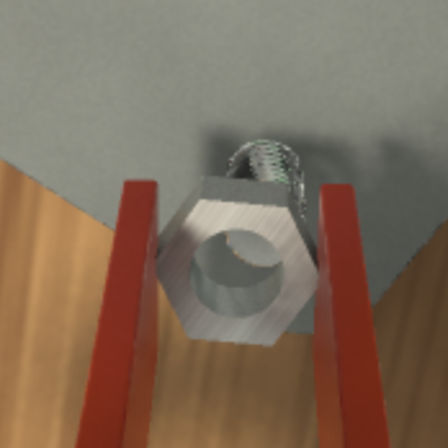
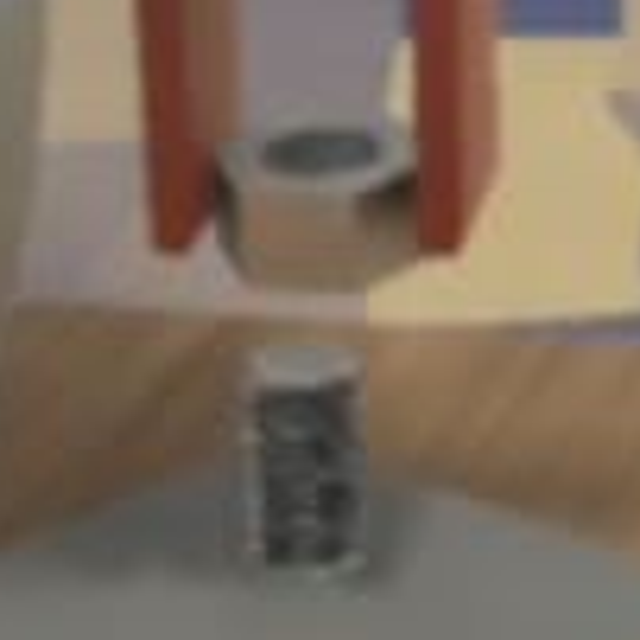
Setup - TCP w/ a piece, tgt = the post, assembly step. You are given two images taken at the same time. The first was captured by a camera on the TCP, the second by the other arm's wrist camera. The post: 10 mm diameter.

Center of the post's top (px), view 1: [265, 231]
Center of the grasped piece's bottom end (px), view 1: [238, 245]
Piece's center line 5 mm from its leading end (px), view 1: [237, 262]
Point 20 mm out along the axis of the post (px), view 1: [266, 309]
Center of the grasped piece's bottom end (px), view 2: [326, 252]
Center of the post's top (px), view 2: [299, 360]
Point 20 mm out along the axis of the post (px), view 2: [288, 121]
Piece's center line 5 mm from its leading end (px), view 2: [323, 193]
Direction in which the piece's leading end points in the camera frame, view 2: [0.09, 0.81, 0.58]
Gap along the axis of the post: 10.2 mm
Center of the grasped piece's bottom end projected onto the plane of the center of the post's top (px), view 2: [331, 373]
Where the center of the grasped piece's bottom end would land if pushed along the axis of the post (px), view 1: [238, 208]
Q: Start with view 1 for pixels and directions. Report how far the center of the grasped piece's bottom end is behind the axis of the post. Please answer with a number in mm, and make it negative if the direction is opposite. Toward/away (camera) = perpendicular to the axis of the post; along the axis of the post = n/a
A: -2.9
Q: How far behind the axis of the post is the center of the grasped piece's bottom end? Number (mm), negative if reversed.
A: -2.9
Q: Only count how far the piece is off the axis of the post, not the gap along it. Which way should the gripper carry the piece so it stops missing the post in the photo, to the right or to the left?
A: It should carry it to the right.
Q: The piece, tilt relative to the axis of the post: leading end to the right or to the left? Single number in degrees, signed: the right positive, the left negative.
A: 0.3
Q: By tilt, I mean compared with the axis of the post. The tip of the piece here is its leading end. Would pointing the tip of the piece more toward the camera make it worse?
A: No
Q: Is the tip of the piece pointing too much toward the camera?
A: No
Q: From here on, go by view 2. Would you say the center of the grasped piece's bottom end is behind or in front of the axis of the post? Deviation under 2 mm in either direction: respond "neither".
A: In front
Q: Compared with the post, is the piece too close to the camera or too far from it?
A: Too close
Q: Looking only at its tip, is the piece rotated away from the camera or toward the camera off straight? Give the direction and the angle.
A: Away from the camera, 4.7°
